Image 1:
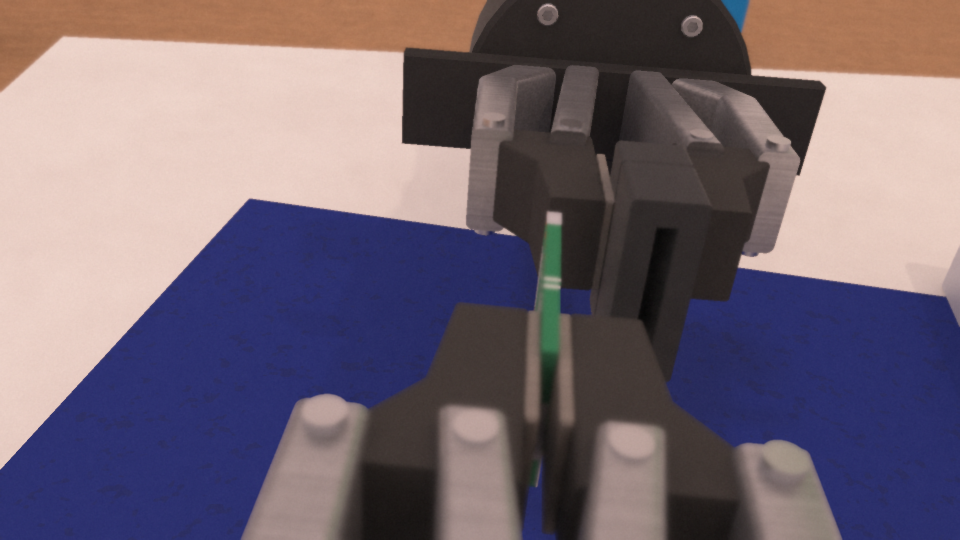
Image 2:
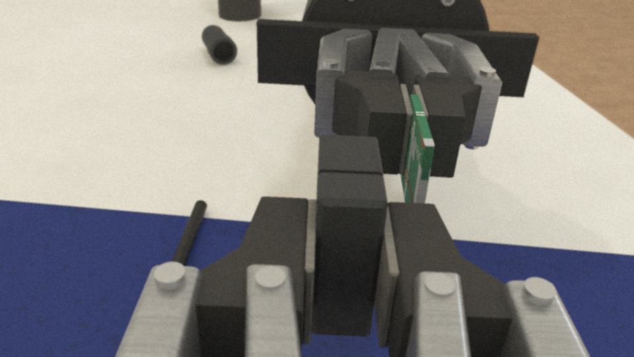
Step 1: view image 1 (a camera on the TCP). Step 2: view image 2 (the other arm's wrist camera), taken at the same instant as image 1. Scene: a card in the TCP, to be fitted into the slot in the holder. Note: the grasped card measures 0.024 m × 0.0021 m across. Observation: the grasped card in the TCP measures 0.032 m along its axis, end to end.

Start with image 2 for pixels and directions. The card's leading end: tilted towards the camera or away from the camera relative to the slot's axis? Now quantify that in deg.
Towards, 4 degrees

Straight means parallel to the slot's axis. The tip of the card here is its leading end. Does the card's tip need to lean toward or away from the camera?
It needs to lean away from the camera.

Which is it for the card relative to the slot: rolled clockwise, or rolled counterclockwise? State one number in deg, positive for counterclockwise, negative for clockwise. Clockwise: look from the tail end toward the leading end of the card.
0

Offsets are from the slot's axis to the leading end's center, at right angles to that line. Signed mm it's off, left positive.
-17.7 mm

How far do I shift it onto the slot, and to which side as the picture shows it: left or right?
17.7 mm to the left

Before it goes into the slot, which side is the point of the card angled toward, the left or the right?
It's angled toward the left.

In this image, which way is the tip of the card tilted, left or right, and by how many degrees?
Left, 2 degrees
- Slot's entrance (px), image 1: (652, 297)
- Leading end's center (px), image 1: (545, 276)
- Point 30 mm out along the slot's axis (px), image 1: (685, 425)
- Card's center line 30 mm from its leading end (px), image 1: (539, 412)
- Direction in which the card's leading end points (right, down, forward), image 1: [0.09, -0.57, 0.82]
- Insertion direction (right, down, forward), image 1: [0.04, -0.52, 0.85]
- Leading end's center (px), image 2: (422, 194)
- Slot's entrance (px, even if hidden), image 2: (343, 202)
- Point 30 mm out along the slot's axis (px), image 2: (340, 139)
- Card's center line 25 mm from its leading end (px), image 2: (411, 146)
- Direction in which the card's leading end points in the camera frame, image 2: [-0.06, 0.48, -0.88]
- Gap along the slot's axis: 0.9 mm
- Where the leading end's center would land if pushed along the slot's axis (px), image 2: (422, 196)
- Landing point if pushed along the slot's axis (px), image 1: (545, 273)
